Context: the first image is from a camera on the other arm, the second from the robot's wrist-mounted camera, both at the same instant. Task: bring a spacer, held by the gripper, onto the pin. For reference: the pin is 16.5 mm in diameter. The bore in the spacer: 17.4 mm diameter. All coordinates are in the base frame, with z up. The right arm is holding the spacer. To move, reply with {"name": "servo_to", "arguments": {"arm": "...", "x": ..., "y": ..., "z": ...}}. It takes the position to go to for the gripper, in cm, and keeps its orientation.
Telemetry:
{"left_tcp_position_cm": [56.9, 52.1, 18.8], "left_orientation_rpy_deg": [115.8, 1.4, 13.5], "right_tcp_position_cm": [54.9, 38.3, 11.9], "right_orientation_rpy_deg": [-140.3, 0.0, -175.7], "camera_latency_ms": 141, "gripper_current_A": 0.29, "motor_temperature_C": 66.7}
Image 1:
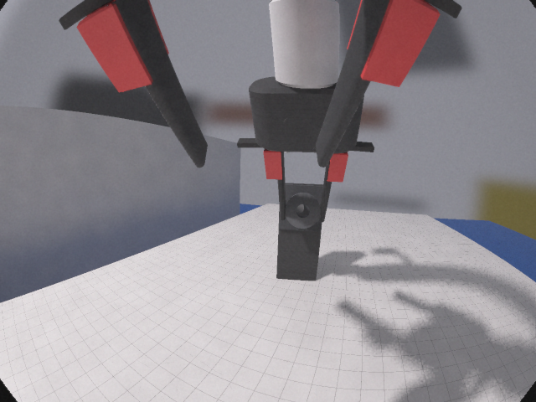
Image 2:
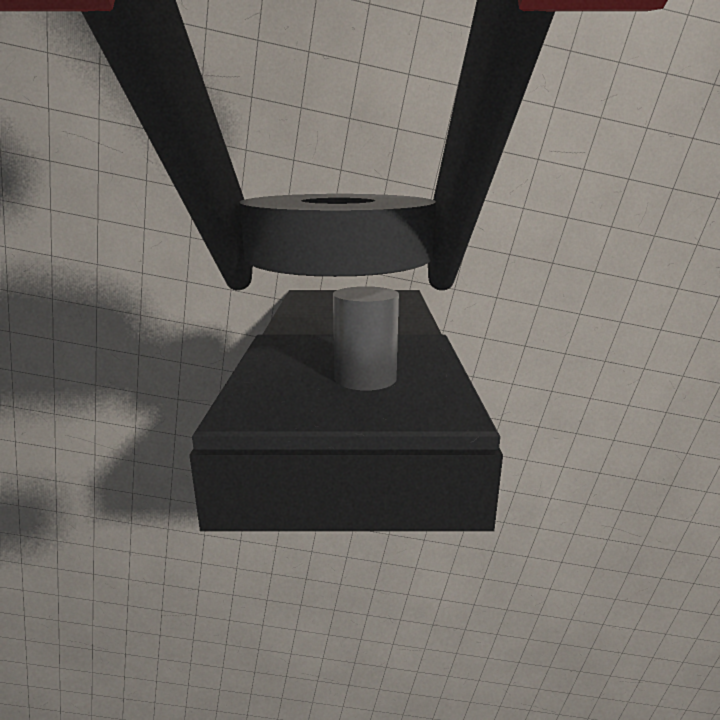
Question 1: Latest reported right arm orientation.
[-140.3, 0.0, -175.7]
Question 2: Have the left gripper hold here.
{"name": "servo_to", "arguments": {"arm": "left", "x": 56.9, "y": 52.1, "z": 18.8}}
